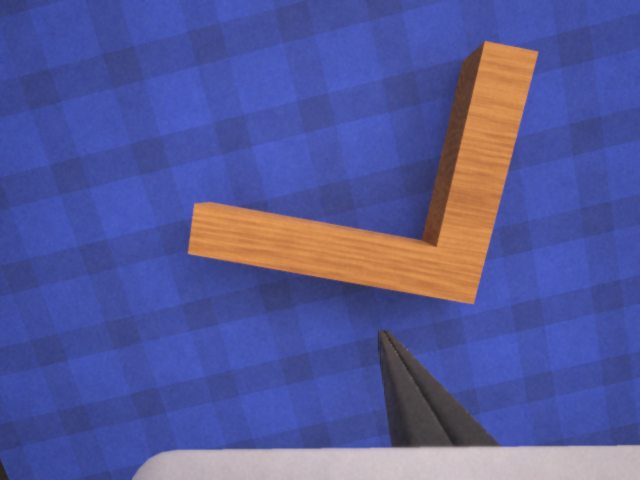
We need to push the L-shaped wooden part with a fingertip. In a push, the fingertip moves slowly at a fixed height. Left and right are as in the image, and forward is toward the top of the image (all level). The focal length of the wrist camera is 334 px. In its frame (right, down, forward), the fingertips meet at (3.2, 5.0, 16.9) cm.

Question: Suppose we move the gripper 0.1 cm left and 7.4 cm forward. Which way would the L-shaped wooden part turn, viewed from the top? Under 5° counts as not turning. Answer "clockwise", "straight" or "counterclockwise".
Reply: straight
